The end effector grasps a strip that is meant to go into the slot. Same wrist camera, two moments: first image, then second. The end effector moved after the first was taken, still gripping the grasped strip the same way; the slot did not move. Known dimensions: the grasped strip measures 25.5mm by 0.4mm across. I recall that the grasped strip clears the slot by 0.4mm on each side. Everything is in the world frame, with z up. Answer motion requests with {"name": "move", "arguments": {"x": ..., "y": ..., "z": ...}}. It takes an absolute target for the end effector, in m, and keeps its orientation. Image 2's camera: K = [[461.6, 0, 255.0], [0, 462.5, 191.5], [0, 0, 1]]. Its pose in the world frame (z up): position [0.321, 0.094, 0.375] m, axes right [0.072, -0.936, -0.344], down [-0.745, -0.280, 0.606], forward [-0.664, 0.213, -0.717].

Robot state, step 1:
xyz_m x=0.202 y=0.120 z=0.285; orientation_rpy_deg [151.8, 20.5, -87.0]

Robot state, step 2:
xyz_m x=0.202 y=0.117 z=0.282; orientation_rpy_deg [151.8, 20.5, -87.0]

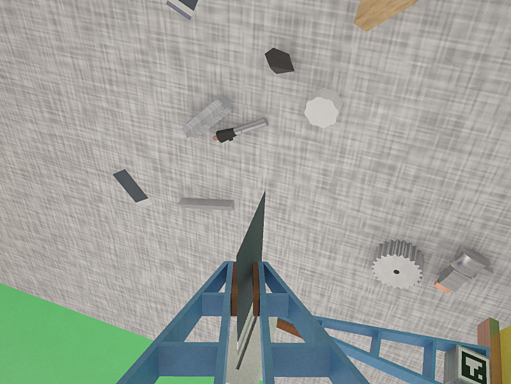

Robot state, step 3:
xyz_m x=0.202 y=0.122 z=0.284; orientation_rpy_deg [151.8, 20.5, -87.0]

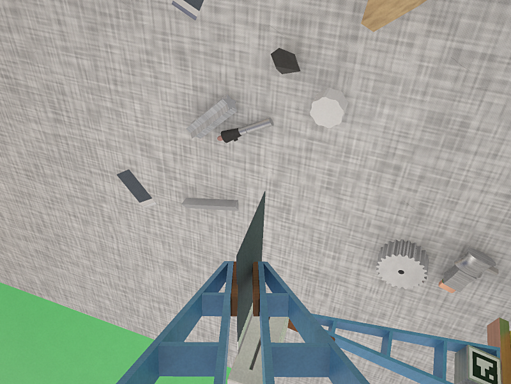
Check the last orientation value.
[151.8, 20.5, -87.0]

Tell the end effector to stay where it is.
{"name": "move", "arguments": {"x": 0.202, "y": 0.122, "z": 0.284}}
